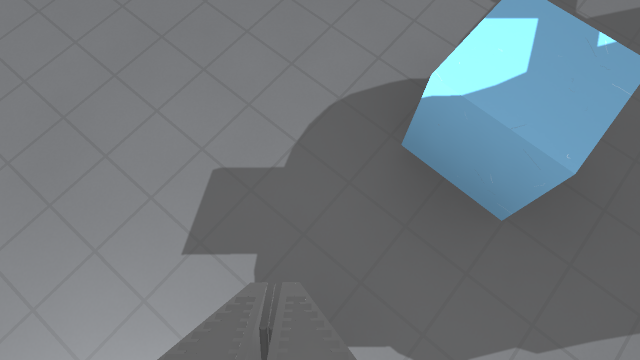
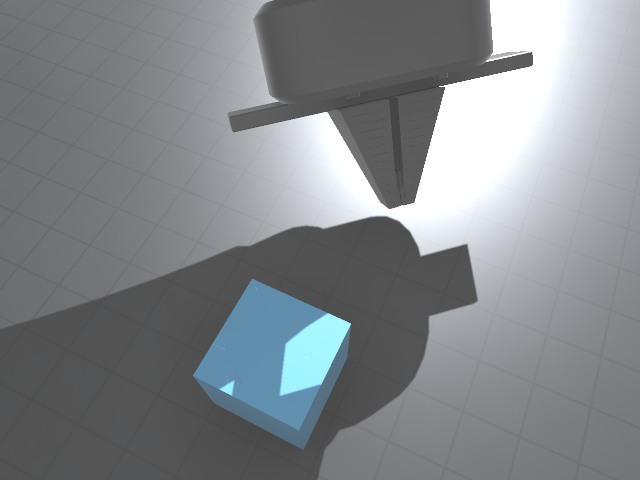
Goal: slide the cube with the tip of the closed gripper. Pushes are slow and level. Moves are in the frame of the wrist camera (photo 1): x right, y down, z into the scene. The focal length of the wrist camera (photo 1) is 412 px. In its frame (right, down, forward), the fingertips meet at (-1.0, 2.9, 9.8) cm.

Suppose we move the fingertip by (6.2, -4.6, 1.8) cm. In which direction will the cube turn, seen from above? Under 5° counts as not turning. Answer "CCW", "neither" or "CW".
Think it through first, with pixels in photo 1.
The push goes from (276, 303) to (503, 118).
In photo 1, it goes mostly right.
The center of mass is at (509, 110). Projected to the push's height, it's at (515, 103).
The push's line passes through the center of mass.
Pushing right, through the center of mass, slides it with almost no turn.
Answer: neither

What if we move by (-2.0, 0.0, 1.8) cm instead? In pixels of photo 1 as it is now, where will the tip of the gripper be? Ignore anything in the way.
(210, 284)

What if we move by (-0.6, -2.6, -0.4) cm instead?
(248, 196)
